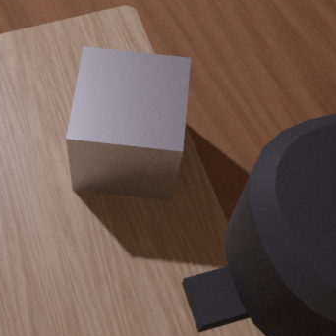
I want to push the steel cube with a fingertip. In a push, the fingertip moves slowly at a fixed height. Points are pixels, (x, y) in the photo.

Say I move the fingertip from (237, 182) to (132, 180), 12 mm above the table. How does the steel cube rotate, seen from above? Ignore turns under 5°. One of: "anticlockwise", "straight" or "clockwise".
clockwise

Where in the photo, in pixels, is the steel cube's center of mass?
(129, 126)

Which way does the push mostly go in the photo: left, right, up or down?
left
